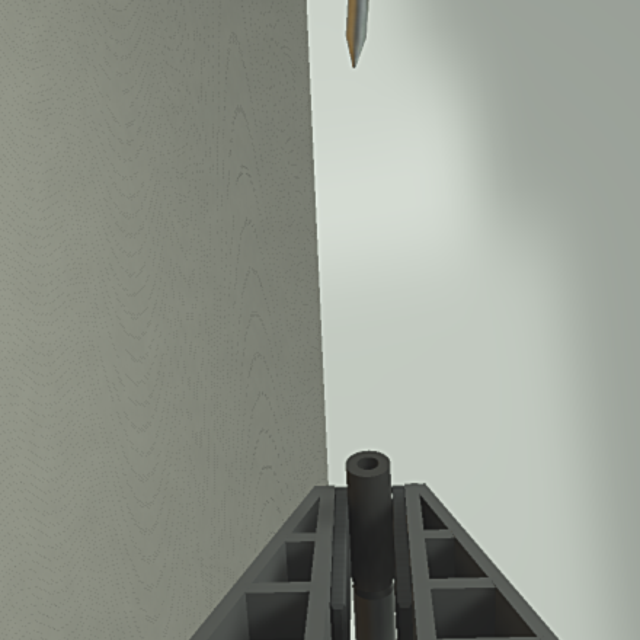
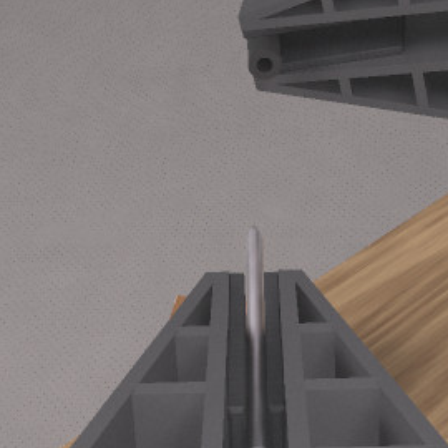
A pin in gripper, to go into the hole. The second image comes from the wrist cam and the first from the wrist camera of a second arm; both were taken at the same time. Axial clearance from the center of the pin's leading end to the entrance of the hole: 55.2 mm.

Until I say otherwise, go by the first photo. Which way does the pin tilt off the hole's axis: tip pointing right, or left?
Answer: Left
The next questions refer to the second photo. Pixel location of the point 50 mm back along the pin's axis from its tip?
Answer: [257, 425]
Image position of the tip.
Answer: [254, 226]
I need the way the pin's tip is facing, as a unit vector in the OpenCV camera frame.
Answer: [0.03, -0.40, 0.92]
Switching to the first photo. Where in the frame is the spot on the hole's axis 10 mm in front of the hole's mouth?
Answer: [365, 403]
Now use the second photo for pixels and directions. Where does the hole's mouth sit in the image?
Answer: [264, 64]
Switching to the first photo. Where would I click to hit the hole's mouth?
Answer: [367, 463]
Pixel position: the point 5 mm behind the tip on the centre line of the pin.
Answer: [356, 24]
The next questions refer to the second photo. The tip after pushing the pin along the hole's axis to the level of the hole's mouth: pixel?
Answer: [251, 65]
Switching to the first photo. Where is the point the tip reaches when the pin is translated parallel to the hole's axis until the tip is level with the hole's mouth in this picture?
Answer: [370, 453]
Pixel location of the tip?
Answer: [354, 67]
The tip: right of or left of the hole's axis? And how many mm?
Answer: Right, 0.4 mm
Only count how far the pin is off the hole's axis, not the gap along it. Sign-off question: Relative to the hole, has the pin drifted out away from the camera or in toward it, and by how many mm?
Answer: Out away from the camera, 2.4 mm
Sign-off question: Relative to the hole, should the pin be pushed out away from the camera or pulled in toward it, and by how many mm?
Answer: In toward the camera, 2.4 mm
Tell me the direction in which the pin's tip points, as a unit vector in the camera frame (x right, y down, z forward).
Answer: [-0.06, 0.85, 0.53]
